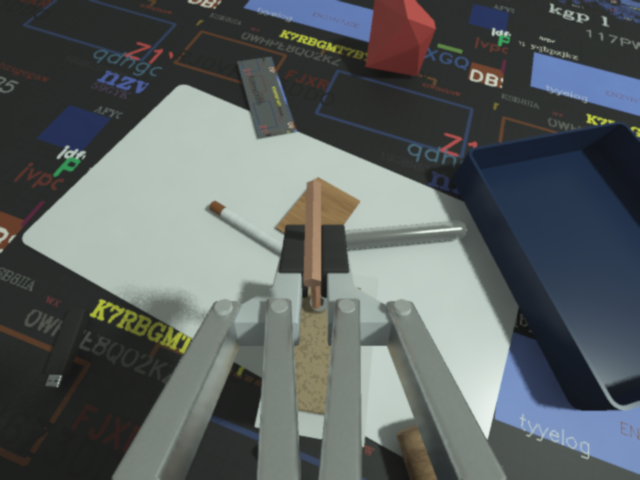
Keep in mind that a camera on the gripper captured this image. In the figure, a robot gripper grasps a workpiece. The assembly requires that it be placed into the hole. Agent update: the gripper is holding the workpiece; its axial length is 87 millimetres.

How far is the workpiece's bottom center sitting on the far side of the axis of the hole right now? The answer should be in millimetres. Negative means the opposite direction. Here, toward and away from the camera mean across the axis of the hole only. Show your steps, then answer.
Bottom at (316, 304), hole at (319, 301)
Gap along the axis ≈ 15.2 mm
Pushed straight in, it lands at (315, 312)
Its miss has a component of 11.5 px toward the camera
Scale that way ≈ 1.81 px/mm
Offset = 11.5 / 1.81 = 6.4 mm
Final answer: -6.4
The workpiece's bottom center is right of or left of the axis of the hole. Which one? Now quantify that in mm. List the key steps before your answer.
Bottom at (316, 304), hole at (319, 301)
Gap along the axis ≈ 15.2 mm
Pushed straight in, it lands at (315, 312)
Its miss has a component of 2.4 px left
Scale that way ≈ 1.85 px/mm
Offset = 2.4 / 1.85 = 1.3 mm
Final answer: 1.3 mm left
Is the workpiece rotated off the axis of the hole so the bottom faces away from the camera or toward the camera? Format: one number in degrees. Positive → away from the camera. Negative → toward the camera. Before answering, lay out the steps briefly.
If it were straight, the workpiece would be seen about 16° from end-on
It's seen about 23° from end-on
Its top leans 23 - 16 = 7° away from the camera, so its bottom points toward the camera
Final answer: -7
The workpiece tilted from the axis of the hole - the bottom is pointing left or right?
right
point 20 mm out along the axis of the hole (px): (321, 290)
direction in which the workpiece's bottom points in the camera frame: [0.00, 0.55, 0.84]
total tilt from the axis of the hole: 7°
